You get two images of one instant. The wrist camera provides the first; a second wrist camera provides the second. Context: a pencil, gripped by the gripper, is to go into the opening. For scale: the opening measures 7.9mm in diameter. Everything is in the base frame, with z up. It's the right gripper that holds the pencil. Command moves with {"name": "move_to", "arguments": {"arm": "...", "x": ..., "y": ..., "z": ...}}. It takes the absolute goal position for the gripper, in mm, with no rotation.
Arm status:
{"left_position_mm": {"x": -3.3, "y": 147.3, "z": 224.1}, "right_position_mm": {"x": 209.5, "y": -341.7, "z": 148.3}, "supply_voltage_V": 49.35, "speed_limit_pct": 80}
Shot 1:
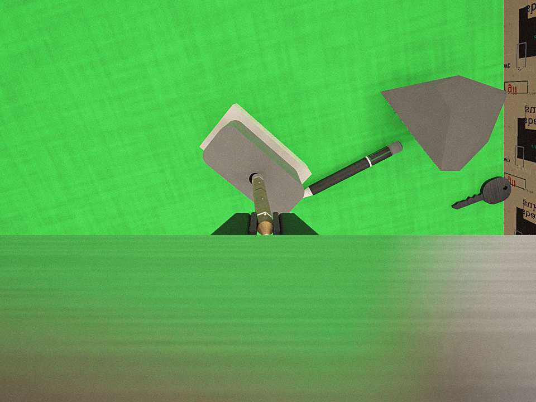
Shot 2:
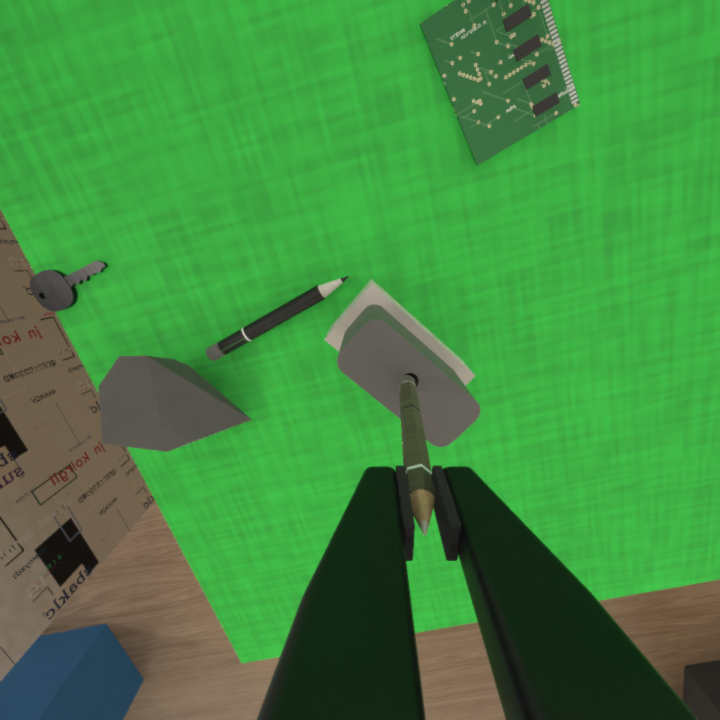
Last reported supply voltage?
49.35 V
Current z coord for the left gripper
224.1 mm
